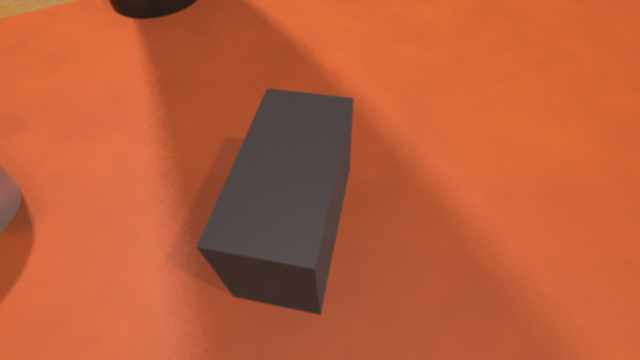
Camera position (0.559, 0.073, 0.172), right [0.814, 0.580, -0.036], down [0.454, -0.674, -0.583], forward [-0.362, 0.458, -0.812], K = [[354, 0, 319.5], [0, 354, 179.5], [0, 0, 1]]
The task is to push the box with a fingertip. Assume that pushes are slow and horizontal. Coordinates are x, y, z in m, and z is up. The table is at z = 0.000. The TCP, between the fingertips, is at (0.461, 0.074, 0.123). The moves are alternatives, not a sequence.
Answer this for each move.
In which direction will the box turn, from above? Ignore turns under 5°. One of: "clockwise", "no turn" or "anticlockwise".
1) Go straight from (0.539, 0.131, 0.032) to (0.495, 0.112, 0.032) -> clockwise
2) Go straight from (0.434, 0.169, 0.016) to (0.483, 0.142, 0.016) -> clockwise
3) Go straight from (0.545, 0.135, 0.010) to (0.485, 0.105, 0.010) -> clockwise
